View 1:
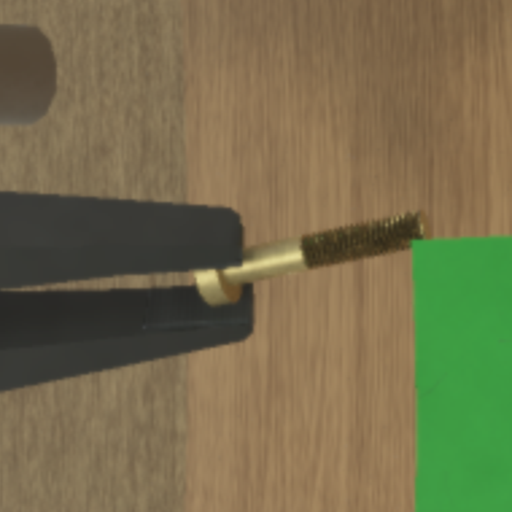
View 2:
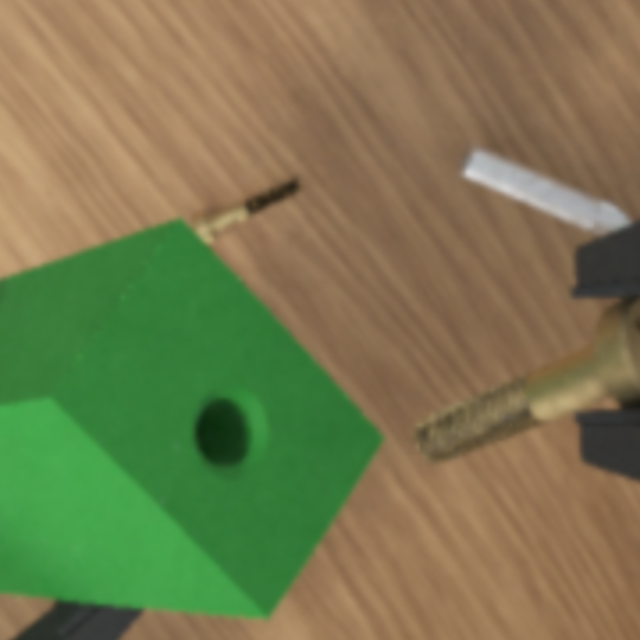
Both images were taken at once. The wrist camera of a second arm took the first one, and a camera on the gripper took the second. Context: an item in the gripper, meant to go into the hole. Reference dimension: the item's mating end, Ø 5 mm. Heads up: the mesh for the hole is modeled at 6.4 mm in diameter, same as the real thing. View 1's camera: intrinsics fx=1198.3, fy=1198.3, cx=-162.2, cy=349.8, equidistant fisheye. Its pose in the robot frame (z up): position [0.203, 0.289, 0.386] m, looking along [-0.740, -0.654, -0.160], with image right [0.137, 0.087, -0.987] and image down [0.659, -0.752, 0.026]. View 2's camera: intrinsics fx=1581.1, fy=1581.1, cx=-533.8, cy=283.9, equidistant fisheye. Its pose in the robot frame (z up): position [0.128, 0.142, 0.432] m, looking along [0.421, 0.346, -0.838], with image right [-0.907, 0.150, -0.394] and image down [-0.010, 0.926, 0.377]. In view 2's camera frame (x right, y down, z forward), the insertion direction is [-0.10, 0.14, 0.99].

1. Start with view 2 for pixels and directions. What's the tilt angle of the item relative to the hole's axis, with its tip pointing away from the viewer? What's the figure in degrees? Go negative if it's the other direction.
0.2
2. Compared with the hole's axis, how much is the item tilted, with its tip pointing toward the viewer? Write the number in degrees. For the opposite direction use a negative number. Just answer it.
-0.2
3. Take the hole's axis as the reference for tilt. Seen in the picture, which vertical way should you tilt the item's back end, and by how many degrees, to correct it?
Down, 10.4°
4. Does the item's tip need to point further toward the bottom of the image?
No
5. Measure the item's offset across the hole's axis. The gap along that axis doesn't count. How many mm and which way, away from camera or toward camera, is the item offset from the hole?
24.3 mm away from the camera.
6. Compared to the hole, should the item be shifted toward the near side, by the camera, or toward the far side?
Toward the near side, 24.3 mm.
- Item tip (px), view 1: (426, 227)
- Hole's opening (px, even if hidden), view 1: (424, 376)
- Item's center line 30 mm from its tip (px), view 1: (220, 270)
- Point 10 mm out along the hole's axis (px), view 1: (341, 378)
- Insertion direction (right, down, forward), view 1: [0.83, -0.02, -0.55]
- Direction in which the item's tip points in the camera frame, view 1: [0.75, -0.16, -0.65]
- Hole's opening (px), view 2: (230, 432)
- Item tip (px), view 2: (431, 440)
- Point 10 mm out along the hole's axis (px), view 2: (293, 425)
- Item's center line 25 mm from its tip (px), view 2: (602, 370)
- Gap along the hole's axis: 0.6 mm
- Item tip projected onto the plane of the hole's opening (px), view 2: (428, 440)
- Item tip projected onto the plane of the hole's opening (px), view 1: (430, 227)
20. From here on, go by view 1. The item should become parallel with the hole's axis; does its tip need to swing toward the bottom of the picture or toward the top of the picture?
Down
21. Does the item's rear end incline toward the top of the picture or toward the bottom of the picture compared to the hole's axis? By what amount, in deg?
Down, 7.9°
